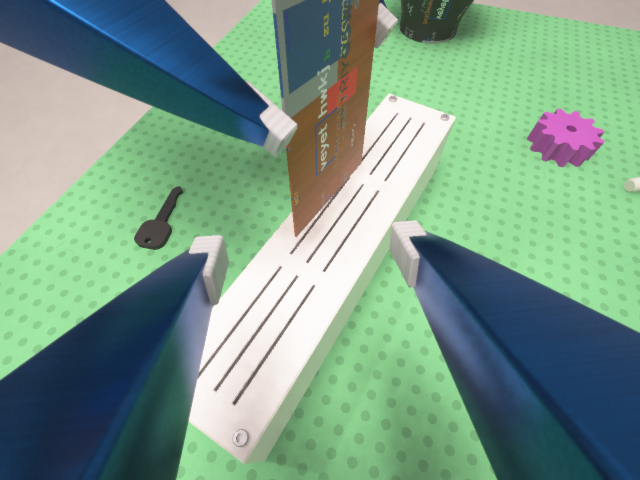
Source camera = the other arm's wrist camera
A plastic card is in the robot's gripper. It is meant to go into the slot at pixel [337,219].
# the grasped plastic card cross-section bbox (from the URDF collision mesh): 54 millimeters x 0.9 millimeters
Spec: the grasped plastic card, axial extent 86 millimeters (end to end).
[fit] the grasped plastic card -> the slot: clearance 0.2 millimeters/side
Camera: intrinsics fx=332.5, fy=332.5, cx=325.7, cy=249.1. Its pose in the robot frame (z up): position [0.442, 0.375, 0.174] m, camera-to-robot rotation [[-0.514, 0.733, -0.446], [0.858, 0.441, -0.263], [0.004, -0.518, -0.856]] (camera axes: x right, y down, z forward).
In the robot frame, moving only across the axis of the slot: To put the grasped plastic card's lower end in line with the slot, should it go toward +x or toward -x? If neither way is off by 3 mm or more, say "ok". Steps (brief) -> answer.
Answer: Move to the right ≈ 3.0 mm, along [-0.47, 0.88, 0.00]
Move away from the viewer ≈ 3.0 mm, along [-0.88, -0.47, 0.00]
x: 3.0 × -0.47 + 3.0 × -0.88 = -4.0 mm
Final answer: -x
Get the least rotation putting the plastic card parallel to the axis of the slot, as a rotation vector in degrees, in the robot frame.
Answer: [-4, 7, 0]
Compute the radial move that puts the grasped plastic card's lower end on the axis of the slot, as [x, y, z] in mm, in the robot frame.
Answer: [-4.1, 1.2, 0.0]
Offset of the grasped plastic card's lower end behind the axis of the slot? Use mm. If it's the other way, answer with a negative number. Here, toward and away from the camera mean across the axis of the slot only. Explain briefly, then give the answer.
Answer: Tip at [331, 196], slot at [337, 219]
Gap along the axis ≈ 20.7 mm
Pushed straight in, it lands at [330, 224]
Its miss has a component of 5.2 px toward the viewer
Scale that way ≈ 1.7 px/mm
Offset = 5.2 / 1.7 = 3.1 mm
Final answer: -3.1
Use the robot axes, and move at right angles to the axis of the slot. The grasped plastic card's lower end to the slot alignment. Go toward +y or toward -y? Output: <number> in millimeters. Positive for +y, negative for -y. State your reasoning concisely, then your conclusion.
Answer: Move to the right ≈ 3.0 mm, along [-0.47, 0.88, 0.00]
Move away from the viewer ≈ 3.0 mm, along [-0.88, -0.47, 0.00]
y: 3.0 × 0.88 + 3.0 × -0.47 = 1.2 mm
Final answer: 1.2
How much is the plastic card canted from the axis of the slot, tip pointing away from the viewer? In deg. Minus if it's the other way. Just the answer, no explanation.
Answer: -8
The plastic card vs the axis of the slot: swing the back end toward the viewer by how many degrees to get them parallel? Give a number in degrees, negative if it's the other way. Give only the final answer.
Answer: 8
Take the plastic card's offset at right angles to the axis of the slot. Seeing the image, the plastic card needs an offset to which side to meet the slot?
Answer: The right
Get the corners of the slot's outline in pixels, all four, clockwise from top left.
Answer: [361, 184], [363, 185], [309, 261], [306, 260]
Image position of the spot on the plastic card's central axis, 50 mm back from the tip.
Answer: [335, 72]
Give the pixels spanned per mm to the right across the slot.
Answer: 2.1
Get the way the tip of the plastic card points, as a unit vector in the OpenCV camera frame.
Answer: [-0.01, 0.63, 0.77]
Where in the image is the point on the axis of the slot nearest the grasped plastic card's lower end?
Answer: [338, 191]
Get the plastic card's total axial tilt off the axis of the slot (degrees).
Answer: 8°
